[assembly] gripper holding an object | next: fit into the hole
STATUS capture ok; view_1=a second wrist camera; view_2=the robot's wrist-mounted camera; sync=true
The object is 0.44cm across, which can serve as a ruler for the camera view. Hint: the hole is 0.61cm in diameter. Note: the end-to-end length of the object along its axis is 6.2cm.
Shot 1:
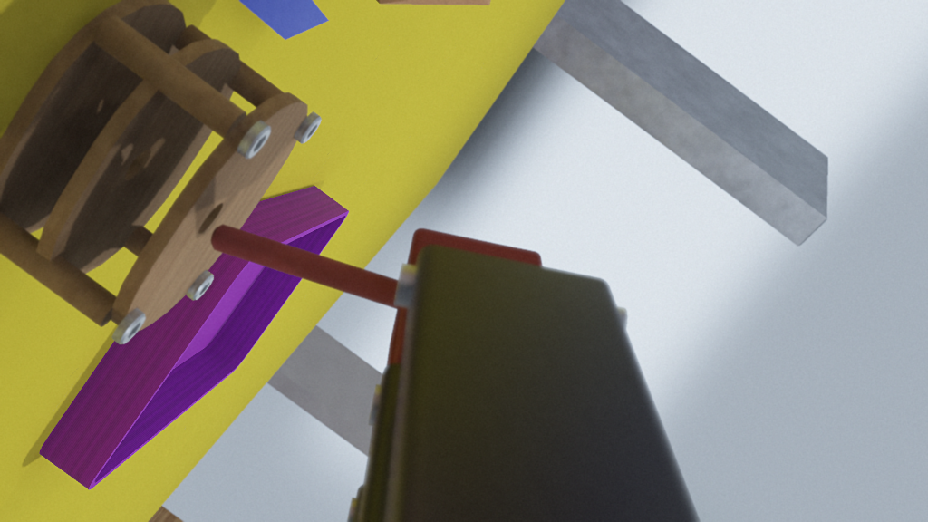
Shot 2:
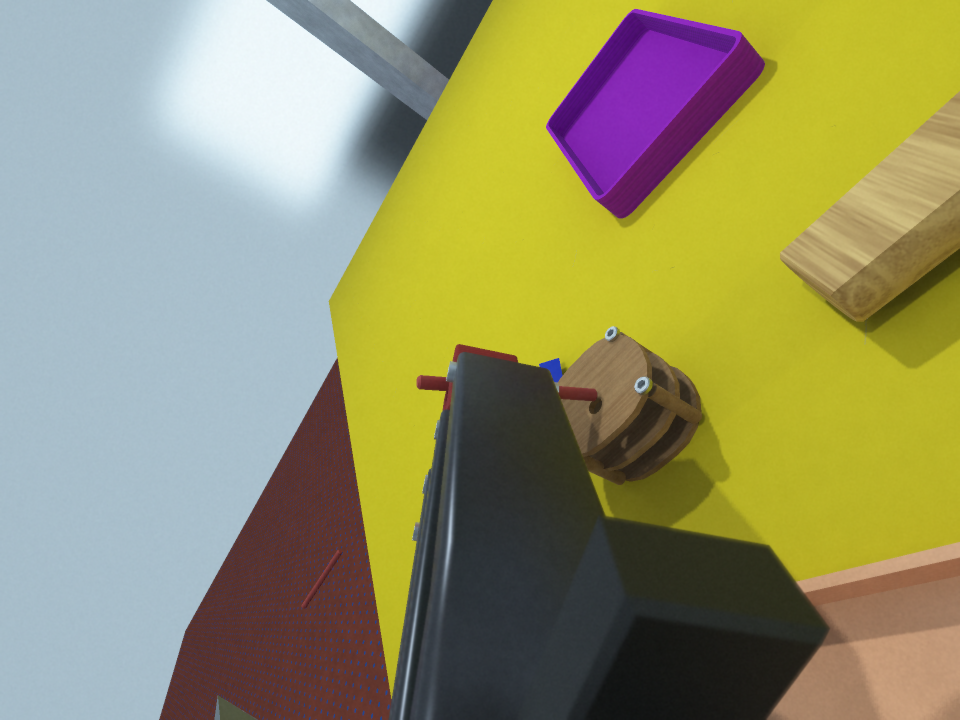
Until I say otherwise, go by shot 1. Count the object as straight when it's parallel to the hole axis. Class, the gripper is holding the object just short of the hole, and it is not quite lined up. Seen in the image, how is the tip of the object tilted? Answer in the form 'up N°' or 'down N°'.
down 18°
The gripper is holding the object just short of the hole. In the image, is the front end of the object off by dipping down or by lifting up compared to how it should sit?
down
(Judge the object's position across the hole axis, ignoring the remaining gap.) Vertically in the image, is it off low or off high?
Low
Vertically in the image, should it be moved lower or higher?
Higher
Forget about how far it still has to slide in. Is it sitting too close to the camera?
No
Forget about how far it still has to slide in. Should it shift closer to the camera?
Yes
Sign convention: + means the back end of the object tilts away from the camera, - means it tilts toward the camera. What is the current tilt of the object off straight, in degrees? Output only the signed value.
-13
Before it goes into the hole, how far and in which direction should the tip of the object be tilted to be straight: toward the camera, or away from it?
13° toward the camera
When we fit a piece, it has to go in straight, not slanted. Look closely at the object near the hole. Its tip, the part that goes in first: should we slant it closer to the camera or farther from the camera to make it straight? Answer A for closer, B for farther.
A
